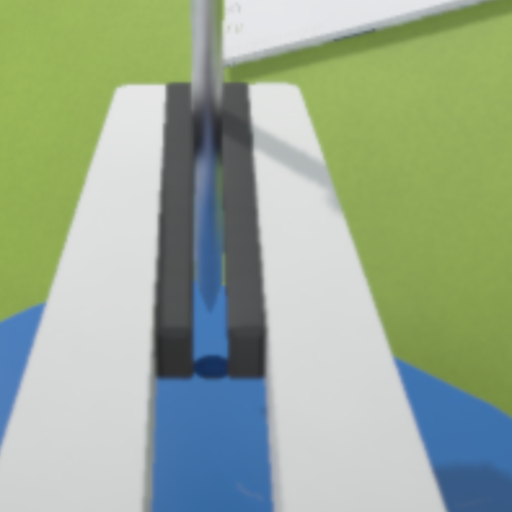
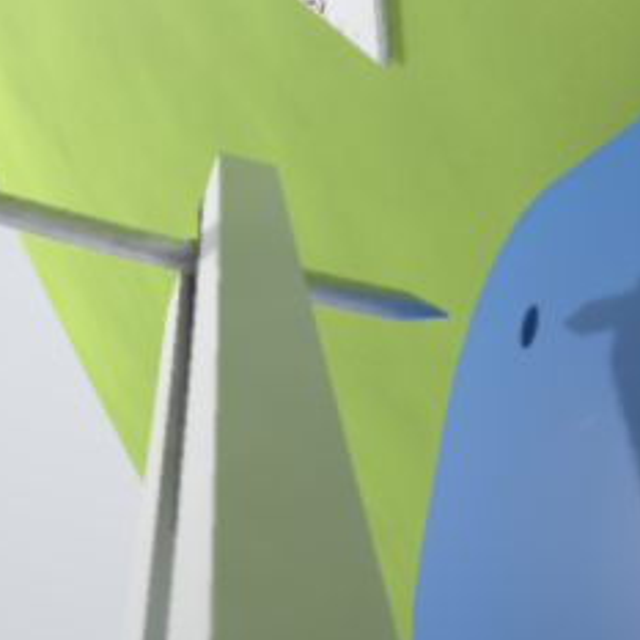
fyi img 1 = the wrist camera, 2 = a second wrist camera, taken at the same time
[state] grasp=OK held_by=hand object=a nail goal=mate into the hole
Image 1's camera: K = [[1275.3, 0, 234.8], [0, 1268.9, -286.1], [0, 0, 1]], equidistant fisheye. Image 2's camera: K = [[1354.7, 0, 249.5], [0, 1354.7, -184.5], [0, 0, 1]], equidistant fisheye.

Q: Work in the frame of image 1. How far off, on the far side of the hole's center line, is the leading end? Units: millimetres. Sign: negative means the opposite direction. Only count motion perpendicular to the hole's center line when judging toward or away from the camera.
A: -0.6
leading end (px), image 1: [209, 311]
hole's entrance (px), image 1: [212, 367]
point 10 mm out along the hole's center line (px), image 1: [211, 281]
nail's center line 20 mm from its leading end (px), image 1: [207, 120]
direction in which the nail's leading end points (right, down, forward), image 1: [0.00, 0.98, 0.20]
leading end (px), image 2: [448, 315]
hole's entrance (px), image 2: [529, 326]
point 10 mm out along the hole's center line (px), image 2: [412, 301]
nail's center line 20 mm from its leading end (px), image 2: [202, 260]
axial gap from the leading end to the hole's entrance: 7.0 mm
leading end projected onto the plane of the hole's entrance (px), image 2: [530, 332]
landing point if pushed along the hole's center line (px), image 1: [210, 371]
